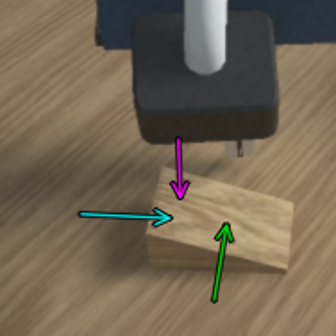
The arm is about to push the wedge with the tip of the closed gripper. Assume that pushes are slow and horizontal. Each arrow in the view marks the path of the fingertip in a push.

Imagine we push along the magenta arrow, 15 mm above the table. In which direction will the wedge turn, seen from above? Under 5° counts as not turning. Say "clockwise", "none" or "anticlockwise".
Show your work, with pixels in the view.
The push goes from [178, 138] to [180, 197].
In the view, it goes mostly down.
The center of mass is at [207, 224]. Projected to the push's height, it's at [206, 212].
The push's line passes left of the center of mass.
Pushing down, left of the center of mass, turns it counterclockwise.
Answer: anticlockwise
